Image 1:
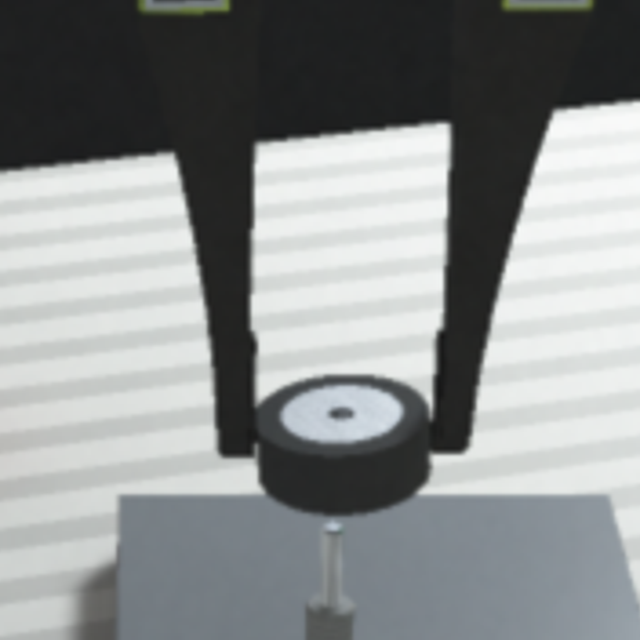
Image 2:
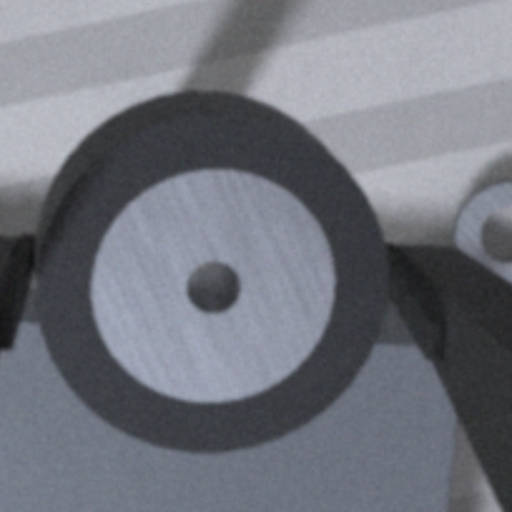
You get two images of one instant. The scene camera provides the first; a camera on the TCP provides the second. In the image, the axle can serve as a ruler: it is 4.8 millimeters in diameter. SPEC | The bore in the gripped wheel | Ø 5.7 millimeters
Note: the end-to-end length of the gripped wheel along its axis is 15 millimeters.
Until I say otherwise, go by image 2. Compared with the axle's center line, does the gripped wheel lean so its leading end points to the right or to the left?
Left
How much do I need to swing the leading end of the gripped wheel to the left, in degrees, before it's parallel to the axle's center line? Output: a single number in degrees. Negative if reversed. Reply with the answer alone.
-4
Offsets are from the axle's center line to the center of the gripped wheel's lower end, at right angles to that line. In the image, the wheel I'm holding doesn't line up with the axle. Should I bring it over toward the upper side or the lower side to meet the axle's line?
lower
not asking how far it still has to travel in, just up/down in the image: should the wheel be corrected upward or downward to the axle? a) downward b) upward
a
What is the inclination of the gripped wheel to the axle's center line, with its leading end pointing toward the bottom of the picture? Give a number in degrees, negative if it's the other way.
-2
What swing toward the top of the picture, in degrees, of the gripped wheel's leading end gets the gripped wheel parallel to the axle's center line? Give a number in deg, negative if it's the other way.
-2
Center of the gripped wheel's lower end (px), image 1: [345, 474]
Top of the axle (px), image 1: [332, 526]
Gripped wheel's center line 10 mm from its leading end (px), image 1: [342, 433]
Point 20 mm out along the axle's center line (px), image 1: [335, 445]
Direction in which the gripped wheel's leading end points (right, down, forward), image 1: [0.05, 0.90, 0.43]
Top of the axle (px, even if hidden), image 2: [209, 232]
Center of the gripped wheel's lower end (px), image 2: [197, 247]
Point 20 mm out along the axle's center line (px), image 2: [217, 276]
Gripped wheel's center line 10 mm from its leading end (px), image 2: [208, 274]
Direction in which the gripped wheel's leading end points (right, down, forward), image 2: [-0.06, -0.19, 0.98]
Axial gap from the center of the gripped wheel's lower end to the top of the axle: 13.8 mm
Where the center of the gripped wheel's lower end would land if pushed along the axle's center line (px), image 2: [193, 219]
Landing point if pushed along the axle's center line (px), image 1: [342, 530]
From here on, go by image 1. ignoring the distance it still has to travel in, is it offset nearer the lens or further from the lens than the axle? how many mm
nearer the lens, 1.3 mm
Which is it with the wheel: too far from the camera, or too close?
Too close to the camera, 1.3 mm.
